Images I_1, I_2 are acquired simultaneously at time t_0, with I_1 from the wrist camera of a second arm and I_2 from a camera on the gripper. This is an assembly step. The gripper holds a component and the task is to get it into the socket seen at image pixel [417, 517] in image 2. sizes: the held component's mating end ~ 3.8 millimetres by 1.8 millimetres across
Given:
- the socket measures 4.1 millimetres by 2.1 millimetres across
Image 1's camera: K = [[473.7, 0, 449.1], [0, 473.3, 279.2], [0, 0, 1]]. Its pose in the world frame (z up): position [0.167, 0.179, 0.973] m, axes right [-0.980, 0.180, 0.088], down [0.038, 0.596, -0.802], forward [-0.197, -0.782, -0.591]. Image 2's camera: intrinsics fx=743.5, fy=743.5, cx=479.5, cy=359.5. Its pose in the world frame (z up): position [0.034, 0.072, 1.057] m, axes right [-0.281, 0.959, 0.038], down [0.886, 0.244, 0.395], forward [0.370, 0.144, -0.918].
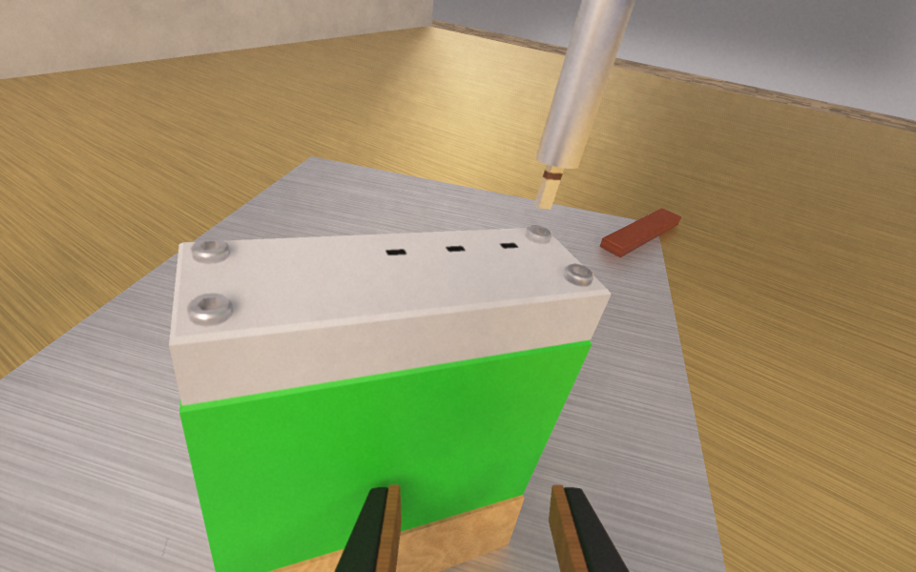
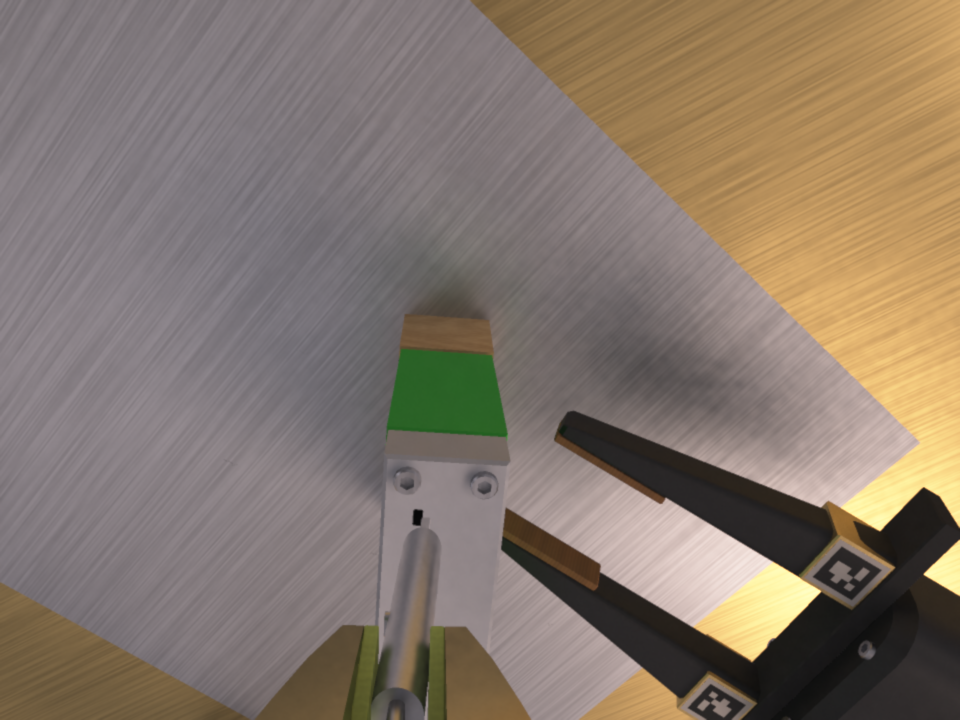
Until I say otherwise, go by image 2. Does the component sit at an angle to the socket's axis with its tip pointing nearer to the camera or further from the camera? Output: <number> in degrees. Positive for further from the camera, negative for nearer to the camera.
2.9
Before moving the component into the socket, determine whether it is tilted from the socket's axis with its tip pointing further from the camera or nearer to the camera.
further
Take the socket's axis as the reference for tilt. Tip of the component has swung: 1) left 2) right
2
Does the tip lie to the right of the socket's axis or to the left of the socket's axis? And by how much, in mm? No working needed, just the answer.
1.9 mm right
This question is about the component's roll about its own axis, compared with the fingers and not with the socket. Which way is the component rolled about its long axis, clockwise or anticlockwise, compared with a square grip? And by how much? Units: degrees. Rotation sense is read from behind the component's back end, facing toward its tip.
0.1 degrees clockwise
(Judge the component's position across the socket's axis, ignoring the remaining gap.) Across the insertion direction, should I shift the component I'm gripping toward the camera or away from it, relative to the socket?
I should shift it away from the camera.
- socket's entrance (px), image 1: (509, 245)
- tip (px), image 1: (542, 207)
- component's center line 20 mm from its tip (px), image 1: (572, 114)
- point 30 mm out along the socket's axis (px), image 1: (546, 114)
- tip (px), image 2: (425, 525)
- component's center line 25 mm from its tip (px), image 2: (415, 591)
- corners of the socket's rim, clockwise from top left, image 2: (413, 509), (423, 509), (421, 525), (412, 525)
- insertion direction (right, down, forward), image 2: [-0.05, -0.31, 0.95]
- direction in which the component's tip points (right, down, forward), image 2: [0.00, -0.26, 0.97]
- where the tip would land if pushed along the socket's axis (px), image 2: (427, 500)
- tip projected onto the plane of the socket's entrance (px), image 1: (529, 248)
